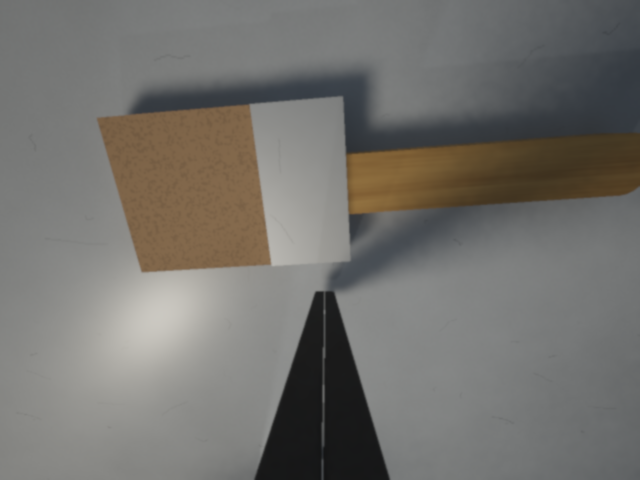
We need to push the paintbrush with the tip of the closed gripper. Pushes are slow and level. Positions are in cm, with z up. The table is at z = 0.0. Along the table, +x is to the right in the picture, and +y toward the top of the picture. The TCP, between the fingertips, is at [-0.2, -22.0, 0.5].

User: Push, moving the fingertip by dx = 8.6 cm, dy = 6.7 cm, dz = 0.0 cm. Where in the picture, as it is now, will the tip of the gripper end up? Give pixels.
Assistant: [617, 98]

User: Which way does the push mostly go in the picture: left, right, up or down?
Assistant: right

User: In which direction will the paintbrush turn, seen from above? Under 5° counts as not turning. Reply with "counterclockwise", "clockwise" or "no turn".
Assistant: counterclockwise

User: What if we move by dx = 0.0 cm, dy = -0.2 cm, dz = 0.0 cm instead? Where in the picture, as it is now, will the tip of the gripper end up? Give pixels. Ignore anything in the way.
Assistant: [324, 301]

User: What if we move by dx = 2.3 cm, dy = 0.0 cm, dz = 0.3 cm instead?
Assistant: [387, 301]
